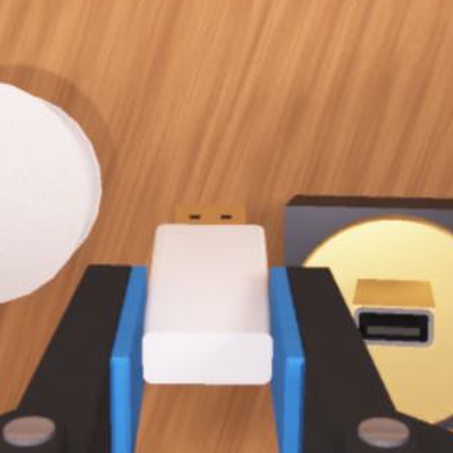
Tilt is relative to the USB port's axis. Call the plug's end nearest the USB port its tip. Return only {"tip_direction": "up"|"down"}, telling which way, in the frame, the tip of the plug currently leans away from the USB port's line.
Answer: {"tip_direction": "up"}
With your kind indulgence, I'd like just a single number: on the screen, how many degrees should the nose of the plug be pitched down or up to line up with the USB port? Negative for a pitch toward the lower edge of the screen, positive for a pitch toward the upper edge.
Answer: -18°
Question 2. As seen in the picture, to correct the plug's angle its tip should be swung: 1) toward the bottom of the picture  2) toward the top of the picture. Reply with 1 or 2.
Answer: 1
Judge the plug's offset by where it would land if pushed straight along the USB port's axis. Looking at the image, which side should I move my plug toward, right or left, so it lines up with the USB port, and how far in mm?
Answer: Right, 32 mm
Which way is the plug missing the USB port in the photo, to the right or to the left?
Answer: It's missing it to the left.
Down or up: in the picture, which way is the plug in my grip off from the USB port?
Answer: up
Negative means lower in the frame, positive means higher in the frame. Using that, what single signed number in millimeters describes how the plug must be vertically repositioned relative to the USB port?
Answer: -22 mm
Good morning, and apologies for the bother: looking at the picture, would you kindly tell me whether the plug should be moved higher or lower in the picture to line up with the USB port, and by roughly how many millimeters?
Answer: Lower, by 22 mm
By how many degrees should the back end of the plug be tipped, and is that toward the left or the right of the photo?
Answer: 9°, toward the left.
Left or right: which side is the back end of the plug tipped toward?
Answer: Right
